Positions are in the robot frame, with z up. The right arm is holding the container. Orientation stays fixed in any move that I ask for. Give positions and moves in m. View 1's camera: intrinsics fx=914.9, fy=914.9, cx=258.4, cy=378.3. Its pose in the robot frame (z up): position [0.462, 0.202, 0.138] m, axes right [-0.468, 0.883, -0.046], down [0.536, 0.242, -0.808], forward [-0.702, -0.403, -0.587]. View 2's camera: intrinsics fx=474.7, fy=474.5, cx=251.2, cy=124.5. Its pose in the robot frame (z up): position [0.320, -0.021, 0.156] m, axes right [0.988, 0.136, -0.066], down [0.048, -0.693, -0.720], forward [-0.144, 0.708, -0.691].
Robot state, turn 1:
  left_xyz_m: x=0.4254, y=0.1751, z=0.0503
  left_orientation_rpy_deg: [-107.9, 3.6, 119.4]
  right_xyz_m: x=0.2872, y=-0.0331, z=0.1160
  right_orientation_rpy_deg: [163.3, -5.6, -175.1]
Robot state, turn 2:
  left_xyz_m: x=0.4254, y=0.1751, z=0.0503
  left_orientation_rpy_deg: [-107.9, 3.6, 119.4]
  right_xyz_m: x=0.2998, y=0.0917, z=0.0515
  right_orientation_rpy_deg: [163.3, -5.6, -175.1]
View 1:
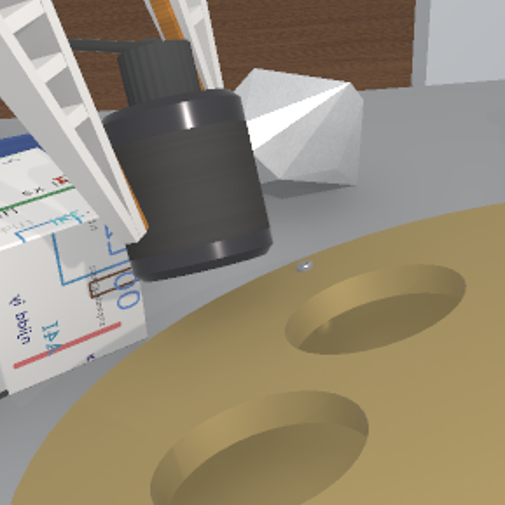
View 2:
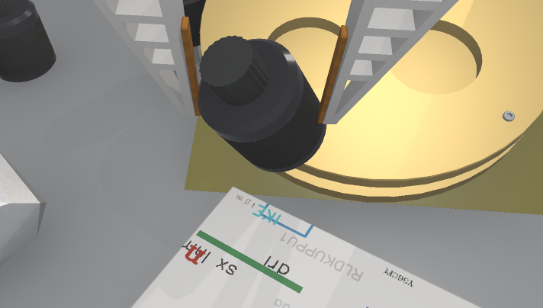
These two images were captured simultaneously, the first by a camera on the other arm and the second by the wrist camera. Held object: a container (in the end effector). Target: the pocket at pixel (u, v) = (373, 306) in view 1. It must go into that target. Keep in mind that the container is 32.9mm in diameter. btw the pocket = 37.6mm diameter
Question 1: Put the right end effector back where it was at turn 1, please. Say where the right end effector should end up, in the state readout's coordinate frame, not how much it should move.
x=0.2872, y=-0.0331, z=0.1160
